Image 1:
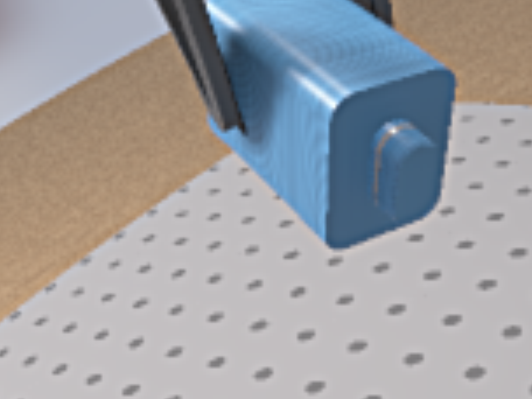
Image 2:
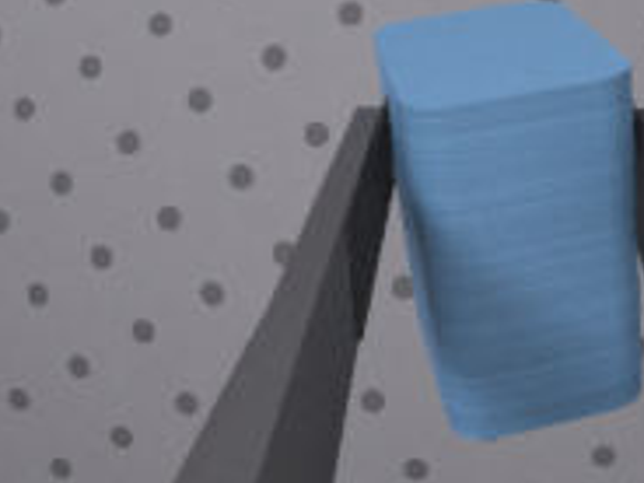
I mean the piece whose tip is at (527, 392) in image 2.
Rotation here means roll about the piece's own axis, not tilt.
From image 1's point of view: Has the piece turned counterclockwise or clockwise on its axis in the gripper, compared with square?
Clockwise
